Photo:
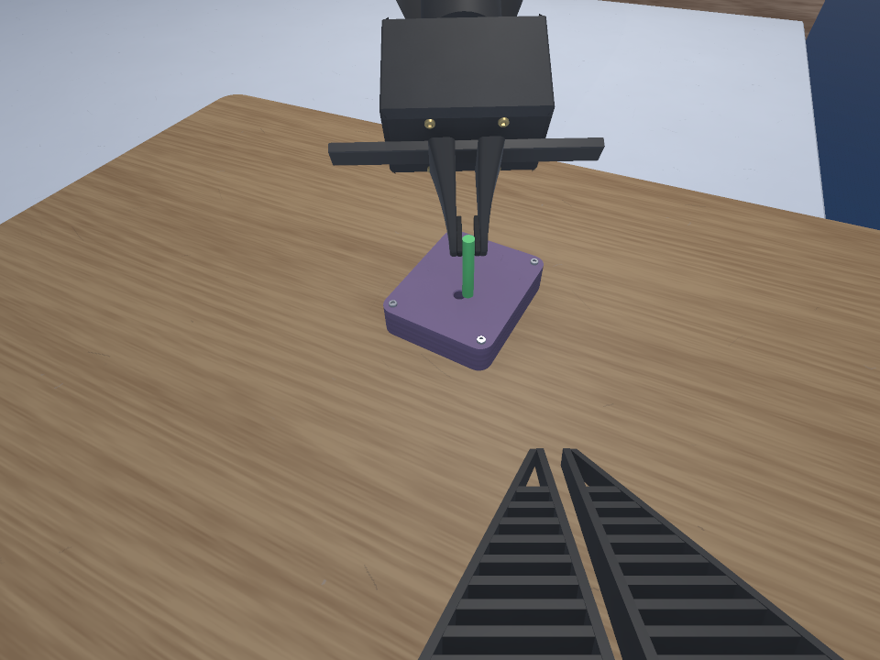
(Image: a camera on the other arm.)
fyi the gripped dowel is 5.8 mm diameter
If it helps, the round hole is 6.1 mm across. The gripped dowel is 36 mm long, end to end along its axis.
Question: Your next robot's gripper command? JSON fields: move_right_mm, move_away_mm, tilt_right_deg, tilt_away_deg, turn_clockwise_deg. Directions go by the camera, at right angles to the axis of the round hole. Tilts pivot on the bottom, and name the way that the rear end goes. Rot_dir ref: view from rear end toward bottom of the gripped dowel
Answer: {"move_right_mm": -4.3, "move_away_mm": 1.5, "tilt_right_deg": 1, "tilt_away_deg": 1, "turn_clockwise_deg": 0}

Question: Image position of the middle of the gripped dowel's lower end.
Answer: (467, 294)

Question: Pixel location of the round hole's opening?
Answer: (459, 294)

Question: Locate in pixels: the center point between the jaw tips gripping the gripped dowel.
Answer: (468, 254)

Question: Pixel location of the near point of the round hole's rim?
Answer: (459, 298)

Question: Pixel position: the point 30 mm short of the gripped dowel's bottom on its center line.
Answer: (468, 248)

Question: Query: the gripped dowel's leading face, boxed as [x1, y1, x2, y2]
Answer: [462, 290, 473, 298]

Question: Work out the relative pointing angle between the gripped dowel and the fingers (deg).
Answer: 66°

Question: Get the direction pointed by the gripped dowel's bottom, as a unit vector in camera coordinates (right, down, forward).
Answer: [0.04, 0.65, 0.76]

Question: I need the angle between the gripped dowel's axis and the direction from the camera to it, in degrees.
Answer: 45°

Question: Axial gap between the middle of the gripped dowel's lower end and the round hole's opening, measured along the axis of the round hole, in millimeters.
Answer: 2 mm

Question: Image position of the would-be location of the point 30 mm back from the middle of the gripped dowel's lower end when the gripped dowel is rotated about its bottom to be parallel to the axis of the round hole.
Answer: (469, 247)
